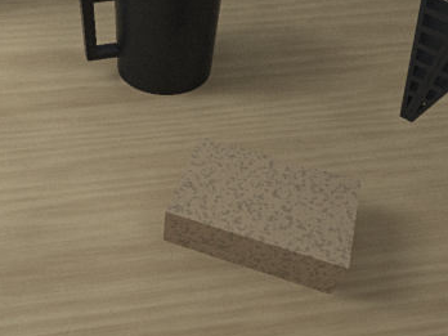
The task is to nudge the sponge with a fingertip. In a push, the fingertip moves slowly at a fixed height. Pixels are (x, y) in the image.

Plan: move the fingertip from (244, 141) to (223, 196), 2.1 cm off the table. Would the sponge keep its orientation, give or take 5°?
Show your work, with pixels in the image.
In the image, it goes mostly down.
The center of mass is at (261, 210). Projected to the push's height, it's at (263, 205).
The push's line passes left of the center of mass.
Pushing down, left of the center of mass, turns it counterclockwise.
Answer: No
